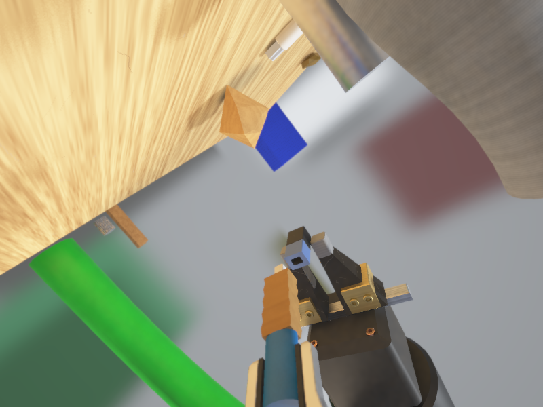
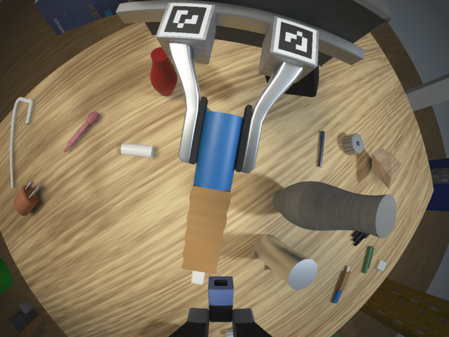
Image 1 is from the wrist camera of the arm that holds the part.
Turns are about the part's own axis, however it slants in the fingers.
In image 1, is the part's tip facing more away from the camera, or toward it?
Away
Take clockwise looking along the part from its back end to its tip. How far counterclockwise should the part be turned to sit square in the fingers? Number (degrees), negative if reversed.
0
